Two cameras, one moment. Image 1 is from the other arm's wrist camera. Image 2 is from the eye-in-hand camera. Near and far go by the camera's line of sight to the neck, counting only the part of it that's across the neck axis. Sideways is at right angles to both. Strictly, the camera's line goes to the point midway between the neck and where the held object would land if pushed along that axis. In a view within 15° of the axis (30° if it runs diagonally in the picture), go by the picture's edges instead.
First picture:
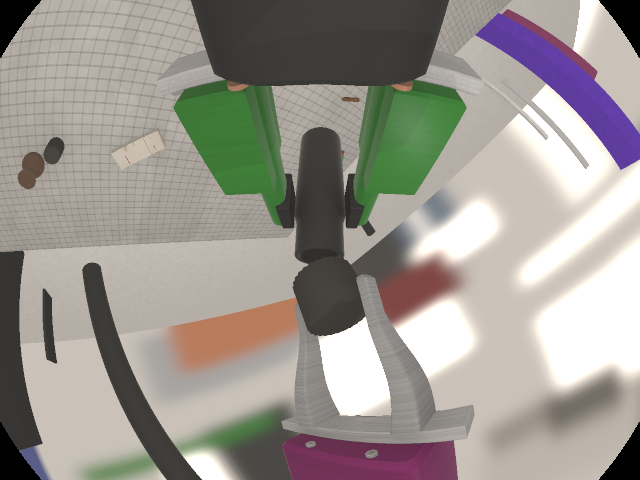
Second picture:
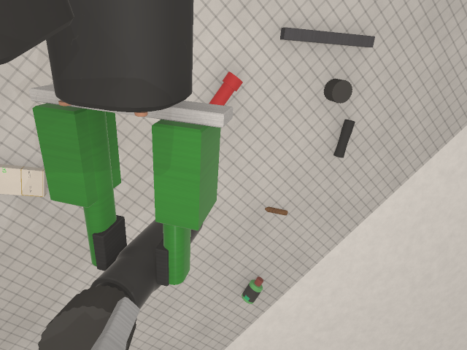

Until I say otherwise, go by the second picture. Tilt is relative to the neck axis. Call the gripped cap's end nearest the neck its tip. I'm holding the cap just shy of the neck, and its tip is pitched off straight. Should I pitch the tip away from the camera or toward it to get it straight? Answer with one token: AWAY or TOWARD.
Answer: TOWARD
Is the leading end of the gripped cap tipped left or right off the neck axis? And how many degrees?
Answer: Left, 5°
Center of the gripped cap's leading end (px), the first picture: (323, 279)
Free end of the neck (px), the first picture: (319, 257)
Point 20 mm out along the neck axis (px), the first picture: (319, 292)
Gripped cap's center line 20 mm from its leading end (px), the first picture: (337, 309)
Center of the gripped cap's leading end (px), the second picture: (100, 321)
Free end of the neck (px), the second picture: (112, 301)
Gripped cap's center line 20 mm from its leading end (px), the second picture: (87, 342)
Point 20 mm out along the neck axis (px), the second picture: (86, 331)
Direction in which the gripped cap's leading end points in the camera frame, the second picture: [-0.16, 0.02, 0.99]
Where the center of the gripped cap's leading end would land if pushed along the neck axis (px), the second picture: (116, 302)
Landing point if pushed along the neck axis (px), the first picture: (323, 257)
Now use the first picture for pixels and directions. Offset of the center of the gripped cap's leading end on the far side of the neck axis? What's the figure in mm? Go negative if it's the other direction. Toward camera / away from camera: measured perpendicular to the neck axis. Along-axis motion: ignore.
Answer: 0
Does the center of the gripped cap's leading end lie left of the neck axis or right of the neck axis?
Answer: Right
